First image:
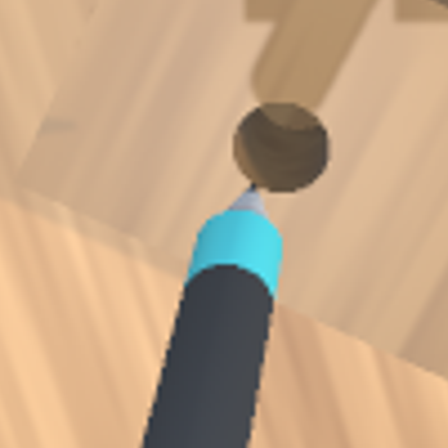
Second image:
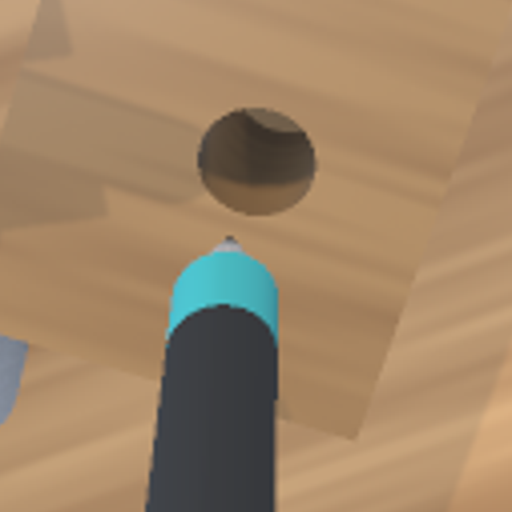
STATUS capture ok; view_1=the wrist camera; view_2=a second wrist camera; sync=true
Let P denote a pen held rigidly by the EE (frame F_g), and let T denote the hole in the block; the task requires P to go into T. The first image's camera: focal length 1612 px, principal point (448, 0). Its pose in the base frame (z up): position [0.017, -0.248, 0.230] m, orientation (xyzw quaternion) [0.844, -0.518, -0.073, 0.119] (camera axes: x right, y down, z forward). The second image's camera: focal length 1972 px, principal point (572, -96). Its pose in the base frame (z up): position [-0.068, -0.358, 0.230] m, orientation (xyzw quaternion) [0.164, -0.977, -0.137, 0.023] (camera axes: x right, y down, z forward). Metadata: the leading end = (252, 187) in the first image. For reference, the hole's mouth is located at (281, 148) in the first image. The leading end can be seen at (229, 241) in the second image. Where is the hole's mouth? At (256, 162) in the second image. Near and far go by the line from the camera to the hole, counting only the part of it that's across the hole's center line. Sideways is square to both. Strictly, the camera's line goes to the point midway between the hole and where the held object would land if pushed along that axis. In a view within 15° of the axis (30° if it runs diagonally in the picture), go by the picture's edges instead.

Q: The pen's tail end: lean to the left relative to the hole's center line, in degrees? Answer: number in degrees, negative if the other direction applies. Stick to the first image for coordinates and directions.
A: -2
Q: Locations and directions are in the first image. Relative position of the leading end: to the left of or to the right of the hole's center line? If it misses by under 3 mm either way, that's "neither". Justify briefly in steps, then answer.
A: Leading end at (252, 187), hole at (281, 148)
Gap along the axis ≈ 15.7 mm
Pushed straight in, it lands at (266, 142)
Its miss has a component of 15.9 px to the left
Scale that way ≈ 7.47 px/mm
Offset = 15.9 / 7.47 = 2.1 mm
=> neither
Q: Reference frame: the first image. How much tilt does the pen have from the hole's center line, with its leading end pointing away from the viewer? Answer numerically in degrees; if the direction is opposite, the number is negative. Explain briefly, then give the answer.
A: Leading end at (252, 187)
30 mm back along its center line: (221, 330)
If it were straight, that would be at (220, 296)
The difference has a component of 33.6 px away from the viewer
At about 8.43 px/mm, that's 33.6 / 8.43 = 4.0 mm
Its tail end leans asin(4.0 / 30) = 8° that way, so its leading end points toward the viewer
=> -8
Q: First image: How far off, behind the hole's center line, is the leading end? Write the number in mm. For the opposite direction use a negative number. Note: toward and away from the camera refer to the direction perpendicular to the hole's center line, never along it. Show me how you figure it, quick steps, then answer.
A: The first image: leading end at (252, 187), hole at (281, 148)
The second image: leading end at (229, 241), hole at (256, 162)
Let g be the gap along the axis, d the offset away from the first image's camera, and s the offset to the right in the first image
s ≈ -2.1 mm
In the first image it looks 5.7 mm out along the axis: 0.37 g + 0.93 d + 0.01 s = 5.7
In the second image it looks 8.6 mm out along the axis: 0.42 g - 0.2 d - 0.88 s = 8.6
Solving: g = 16.0 mm, d = -0.2 mm
=> -0.2
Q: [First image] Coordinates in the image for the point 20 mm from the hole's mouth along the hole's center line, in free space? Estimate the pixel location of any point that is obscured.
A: (265, 207)
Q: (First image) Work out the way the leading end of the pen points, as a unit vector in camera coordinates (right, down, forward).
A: [0.00, -0.41, 0.91]
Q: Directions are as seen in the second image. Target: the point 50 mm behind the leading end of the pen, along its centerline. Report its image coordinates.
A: (211, 504)
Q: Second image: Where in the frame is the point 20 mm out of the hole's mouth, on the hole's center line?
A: (226, 241)
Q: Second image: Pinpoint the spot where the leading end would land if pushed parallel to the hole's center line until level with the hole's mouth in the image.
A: (253, 179)
